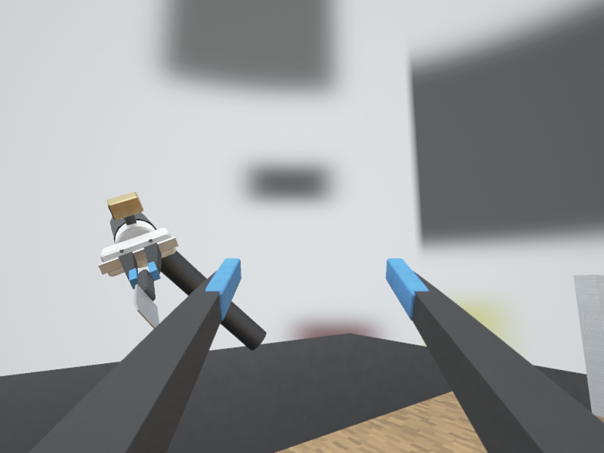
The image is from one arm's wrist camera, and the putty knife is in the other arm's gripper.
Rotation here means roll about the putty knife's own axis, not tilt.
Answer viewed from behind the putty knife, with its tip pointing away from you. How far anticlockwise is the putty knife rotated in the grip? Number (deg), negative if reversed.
-15.7
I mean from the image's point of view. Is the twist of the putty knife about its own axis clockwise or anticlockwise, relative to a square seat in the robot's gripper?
anticlockwise
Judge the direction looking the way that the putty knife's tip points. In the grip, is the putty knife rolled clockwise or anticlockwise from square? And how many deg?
clockwise, 15.7°
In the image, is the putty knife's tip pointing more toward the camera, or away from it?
toward
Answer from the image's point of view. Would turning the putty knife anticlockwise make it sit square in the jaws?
no
